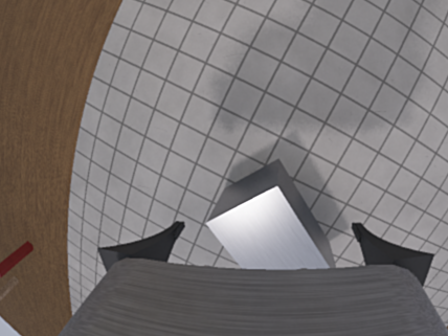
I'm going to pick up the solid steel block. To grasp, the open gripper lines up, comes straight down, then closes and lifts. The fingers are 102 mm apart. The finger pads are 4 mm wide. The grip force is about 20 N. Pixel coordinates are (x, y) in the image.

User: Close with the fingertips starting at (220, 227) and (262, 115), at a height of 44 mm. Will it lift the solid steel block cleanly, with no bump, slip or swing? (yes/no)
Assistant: no
